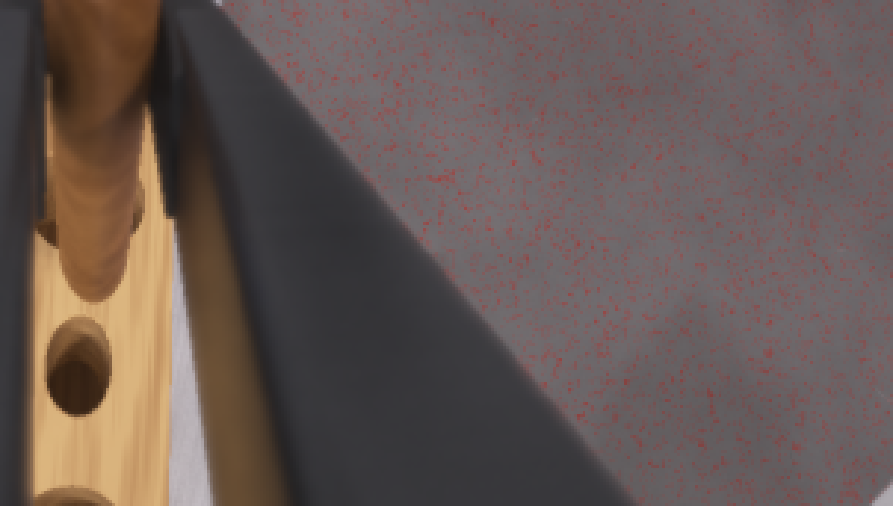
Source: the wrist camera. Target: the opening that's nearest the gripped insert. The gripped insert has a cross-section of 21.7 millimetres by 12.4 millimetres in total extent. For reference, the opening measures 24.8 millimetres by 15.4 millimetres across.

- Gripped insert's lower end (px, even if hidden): [93, 245]
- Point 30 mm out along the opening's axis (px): [82, 333]
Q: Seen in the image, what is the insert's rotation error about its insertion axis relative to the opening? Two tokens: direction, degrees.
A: anticlockwise 3
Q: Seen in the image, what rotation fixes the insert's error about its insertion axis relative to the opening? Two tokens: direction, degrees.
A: clockwise 3
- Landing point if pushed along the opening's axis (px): [81, 341]
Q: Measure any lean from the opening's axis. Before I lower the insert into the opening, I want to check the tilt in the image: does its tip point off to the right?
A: Yes
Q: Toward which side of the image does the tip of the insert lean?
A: Right
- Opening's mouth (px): [79, 364]
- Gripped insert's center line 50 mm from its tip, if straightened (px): [107, 129]
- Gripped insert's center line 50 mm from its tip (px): [96, 136]
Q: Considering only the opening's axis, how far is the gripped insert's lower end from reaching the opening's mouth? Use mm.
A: Hard to tell when looking along the axis: about 59 to 87 mm. A side view would settle it.
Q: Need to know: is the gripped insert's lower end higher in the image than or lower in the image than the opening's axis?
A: Higher
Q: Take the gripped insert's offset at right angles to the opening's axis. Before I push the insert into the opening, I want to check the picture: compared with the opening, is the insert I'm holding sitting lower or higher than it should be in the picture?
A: higher
